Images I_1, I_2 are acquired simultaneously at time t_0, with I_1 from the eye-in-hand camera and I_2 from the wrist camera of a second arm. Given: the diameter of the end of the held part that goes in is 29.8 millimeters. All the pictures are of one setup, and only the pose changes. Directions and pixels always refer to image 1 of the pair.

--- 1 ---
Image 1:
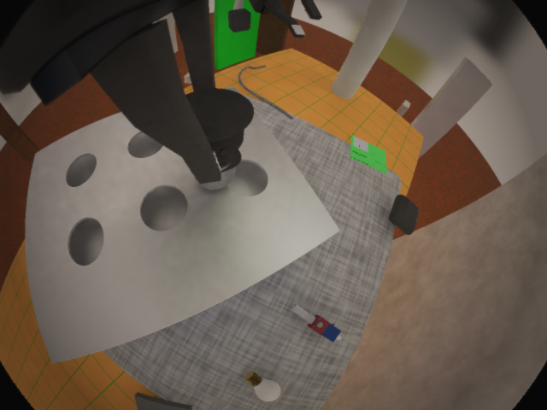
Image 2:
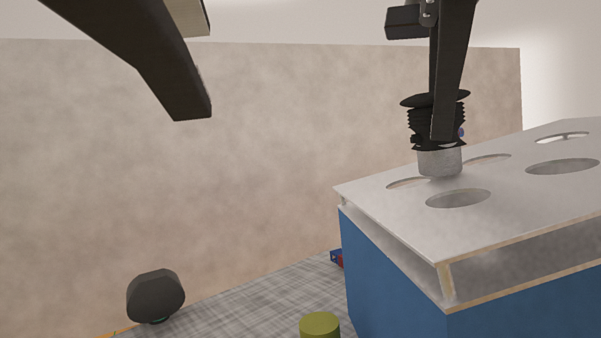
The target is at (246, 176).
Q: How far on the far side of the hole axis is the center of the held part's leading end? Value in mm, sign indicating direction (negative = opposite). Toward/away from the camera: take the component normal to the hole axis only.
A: -4.2
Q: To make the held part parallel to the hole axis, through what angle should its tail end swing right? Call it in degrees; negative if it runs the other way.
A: 7
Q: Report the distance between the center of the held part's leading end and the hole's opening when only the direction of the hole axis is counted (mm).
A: 3.3 mm

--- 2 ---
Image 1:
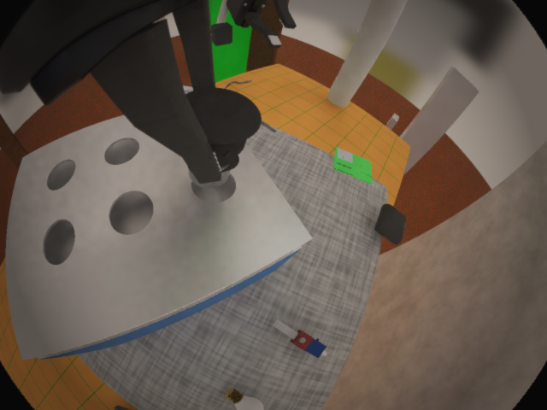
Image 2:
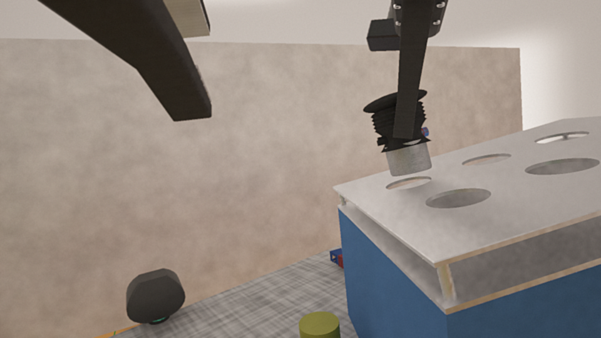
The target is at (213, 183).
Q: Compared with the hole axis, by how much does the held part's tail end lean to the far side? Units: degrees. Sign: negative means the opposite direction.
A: -6
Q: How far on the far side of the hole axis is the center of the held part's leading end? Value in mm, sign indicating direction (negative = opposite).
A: 3.6
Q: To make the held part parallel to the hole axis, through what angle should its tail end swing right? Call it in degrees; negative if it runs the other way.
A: -1
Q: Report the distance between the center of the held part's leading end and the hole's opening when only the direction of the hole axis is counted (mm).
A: 8.5 mm

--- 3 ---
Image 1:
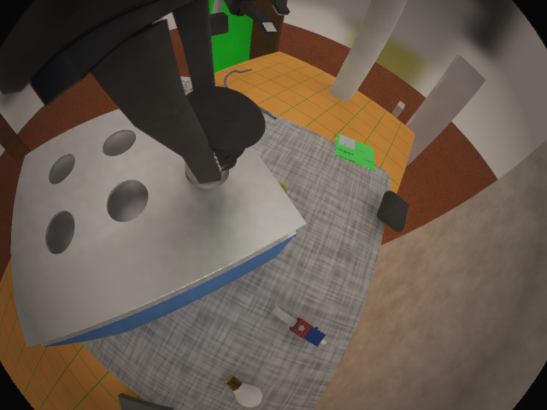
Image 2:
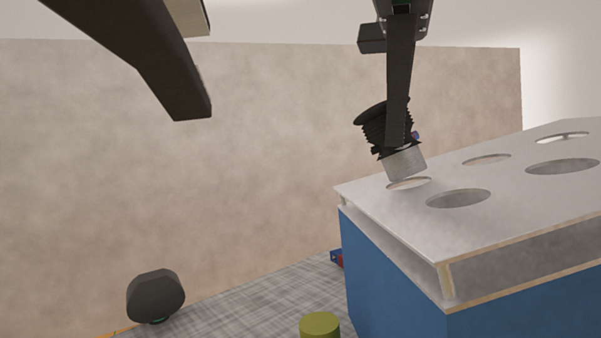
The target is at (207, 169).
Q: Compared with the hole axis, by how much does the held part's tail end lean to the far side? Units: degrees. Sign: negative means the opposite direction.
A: -8
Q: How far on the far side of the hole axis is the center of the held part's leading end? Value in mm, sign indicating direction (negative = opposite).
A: -2.0
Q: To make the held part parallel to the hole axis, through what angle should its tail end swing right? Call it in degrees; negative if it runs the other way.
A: -9
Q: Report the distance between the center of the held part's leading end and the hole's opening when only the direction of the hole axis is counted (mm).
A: 5.2 mm

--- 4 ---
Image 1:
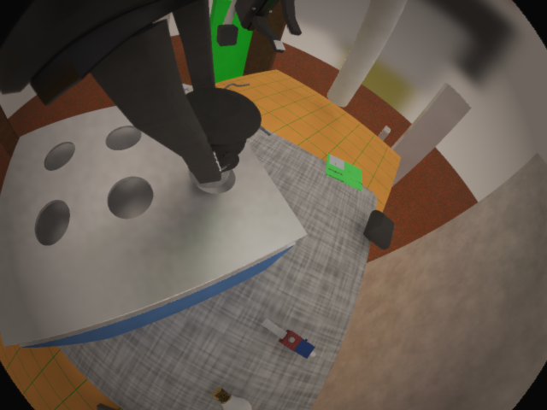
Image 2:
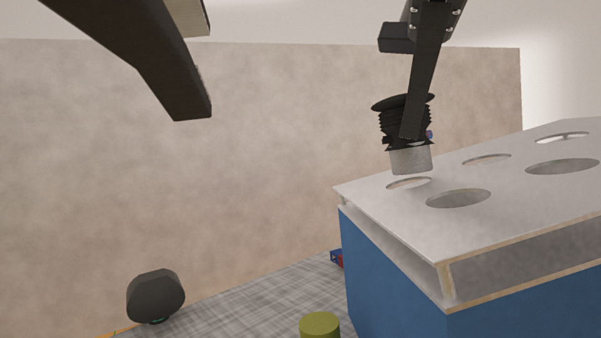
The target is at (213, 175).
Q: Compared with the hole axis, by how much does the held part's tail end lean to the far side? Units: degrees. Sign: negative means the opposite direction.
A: -7
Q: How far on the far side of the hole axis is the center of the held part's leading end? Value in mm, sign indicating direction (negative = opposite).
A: -3.5
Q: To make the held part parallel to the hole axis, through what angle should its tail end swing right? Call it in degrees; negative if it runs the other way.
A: 4
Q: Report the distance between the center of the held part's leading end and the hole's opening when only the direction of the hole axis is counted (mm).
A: 6.6 mm

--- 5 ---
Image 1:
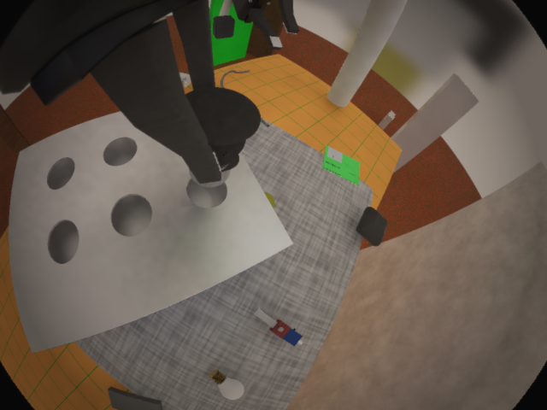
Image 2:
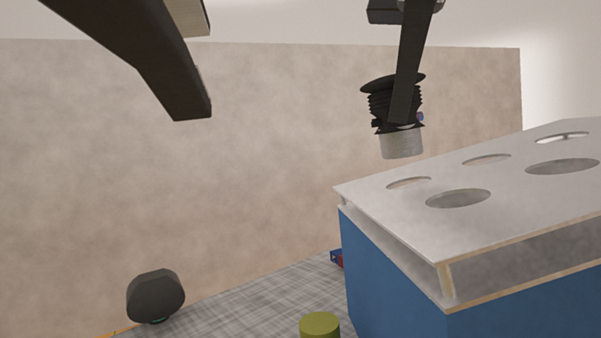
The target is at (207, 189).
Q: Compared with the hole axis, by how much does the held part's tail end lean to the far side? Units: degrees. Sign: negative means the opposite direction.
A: -2
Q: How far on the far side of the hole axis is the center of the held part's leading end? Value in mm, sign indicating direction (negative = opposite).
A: 2.5
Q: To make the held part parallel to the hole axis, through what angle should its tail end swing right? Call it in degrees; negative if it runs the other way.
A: 5
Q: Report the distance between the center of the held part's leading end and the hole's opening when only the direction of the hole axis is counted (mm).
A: 21.7 mm

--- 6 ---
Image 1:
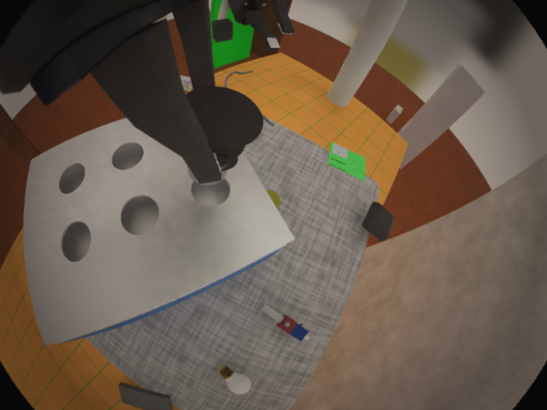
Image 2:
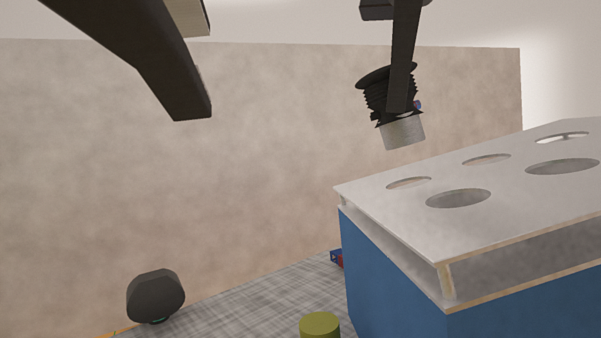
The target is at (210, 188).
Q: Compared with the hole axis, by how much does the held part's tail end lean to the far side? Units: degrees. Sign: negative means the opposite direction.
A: -4
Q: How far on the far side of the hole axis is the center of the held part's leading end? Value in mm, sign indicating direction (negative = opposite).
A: -0.5
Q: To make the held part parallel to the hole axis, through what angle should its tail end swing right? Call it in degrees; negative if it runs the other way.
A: -3
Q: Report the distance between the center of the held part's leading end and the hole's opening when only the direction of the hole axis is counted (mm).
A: 28.5 mm
